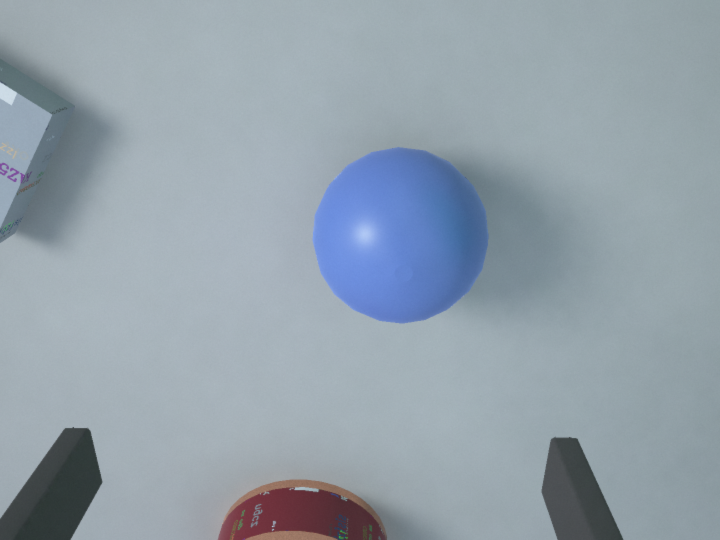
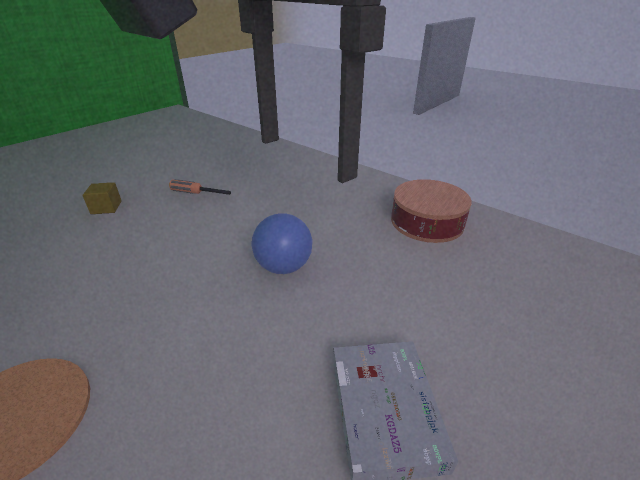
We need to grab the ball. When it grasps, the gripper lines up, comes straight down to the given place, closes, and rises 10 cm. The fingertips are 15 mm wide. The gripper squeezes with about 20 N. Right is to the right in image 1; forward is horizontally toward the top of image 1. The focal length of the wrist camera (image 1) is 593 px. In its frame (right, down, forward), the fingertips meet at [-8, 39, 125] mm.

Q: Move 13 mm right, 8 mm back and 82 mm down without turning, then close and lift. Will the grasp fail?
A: Yes.

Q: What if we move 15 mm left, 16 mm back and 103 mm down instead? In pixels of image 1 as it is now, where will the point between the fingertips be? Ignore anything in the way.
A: [305, 297]

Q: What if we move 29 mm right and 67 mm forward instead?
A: [489, 141]
